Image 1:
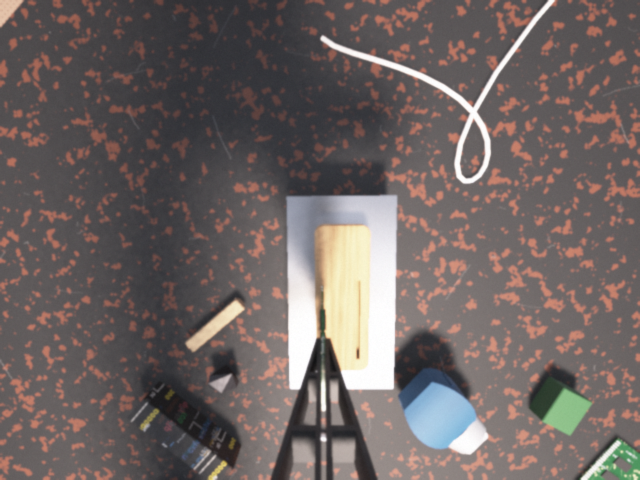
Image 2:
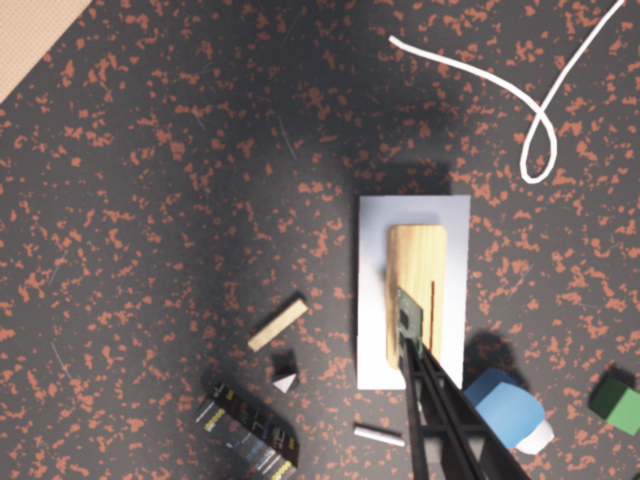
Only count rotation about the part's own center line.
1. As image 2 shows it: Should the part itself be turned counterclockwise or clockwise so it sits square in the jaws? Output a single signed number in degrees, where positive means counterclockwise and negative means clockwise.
0.0

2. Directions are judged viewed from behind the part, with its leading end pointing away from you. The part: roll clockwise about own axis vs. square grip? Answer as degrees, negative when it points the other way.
0.0
